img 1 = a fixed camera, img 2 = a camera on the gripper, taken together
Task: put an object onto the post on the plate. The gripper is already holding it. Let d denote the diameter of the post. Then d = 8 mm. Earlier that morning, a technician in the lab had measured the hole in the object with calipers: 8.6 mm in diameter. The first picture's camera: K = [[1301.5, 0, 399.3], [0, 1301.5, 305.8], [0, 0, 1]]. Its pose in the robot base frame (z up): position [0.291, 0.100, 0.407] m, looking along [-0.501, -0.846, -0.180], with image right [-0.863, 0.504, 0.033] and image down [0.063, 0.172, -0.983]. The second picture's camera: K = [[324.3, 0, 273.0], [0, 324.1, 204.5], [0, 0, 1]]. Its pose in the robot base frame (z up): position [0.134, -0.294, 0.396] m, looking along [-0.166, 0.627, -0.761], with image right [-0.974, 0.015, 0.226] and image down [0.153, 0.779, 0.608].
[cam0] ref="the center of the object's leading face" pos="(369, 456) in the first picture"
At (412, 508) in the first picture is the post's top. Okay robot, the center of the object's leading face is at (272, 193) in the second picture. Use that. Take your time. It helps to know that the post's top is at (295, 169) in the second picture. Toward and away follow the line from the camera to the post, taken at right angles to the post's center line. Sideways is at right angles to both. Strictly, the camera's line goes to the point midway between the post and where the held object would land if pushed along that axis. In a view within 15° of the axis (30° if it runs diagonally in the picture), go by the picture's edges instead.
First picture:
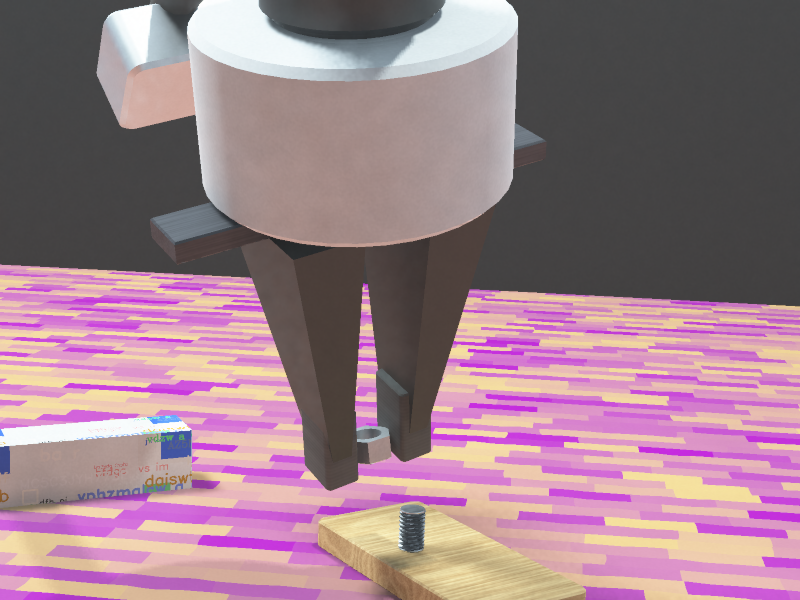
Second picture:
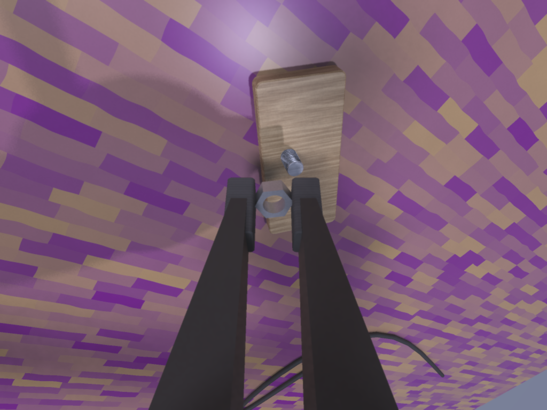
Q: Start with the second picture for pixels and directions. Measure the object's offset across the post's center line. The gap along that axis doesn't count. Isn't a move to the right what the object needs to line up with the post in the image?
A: Yes
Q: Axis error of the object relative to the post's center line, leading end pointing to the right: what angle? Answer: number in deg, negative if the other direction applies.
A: 8
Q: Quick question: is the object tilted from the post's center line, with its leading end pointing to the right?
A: Yes
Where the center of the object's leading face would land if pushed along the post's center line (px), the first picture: (367, 513)
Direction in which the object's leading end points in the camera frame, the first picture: [0.10, 0.96, 0.25]
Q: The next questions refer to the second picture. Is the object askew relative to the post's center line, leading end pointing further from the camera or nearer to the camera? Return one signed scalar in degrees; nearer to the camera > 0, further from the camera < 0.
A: -3
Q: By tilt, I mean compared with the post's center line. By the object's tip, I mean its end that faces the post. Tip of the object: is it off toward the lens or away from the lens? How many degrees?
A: Away from the lens, 3°
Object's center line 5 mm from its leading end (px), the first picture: (367, 439)
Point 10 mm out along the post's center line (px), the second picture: (302, 181)
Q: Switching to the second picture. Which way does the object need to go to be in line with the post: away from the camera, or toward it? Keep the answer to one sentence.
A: It needs to go away from the camera.
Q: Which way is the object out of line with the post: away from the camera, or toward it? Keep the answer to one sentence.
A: It is out of line toward the camera.
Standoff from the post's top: 17.5 mm
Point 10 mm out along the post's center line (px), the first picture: (413, 476)
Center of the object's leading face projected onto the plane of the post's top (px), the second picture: (263, 170)
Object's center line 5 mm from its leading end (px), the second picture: (273, 201)
